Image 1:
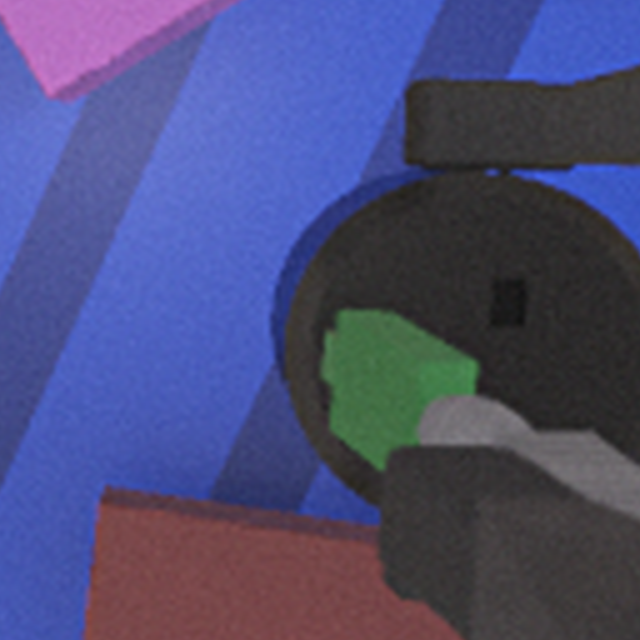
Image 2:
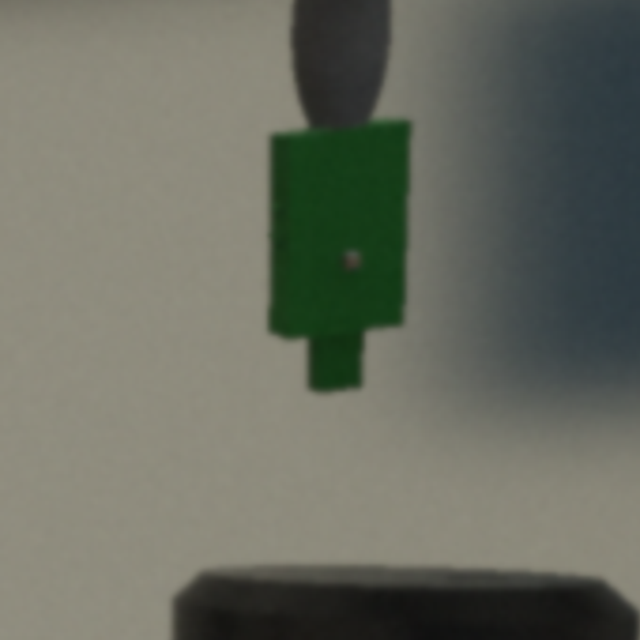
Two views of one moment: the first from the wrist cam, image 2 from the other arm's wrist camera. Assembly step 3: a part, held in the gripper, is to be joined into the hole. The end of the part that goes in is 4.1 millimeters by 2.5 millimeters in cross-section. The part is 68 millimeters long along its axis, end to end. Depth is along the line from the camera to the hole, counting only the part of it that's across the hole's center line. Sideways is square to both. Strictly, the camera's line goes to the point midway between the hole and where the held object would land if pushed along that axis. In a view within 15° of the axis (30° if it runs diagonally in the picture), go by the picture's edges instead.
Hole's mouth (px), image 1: (509, 302)
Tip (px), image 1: (337, 355)
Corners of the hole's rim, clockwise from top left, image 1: (492, 276), (528, 278), (525, 328), (490, 326)
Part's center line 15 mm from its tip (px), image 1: (402, 400)
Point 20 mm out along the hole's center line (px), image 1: (545, 320)
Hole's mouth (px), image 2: (472, 576)
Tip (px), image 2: (334, 388)
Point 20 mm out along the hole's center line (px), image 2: (479, 327)
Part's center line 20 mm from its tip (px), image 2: (338, 163)
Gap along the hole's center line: 16 mm
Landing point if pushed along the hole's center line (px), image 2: (330, 565)
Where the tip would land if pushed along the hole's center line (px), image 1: (325, 338)
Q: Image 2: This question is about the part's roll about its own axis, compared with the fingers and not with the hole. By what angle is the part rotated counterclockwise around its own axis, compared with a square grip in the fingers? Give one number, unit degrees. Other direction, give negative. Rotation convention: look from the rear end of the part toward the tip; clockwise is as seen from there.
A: 0
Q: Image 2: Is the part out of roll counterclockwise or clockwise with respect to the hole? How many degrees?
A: 0°
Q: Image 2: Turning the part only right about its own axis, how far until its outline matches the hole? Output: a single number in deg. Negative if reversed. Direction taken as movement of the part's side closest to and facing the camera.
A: 0
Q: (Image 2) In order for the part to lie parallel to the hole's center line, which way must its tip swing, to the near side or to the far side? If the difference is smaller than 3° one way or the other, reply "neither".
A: Near side
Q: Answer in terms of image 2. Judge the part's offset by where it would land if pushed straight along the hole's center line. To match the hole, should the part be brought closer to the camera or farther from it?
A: Closer
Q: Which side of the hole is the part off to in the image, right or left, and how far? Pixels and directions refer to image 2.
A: Left, 11 mm
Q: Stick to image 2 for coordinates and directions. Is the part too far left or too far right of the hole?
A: left
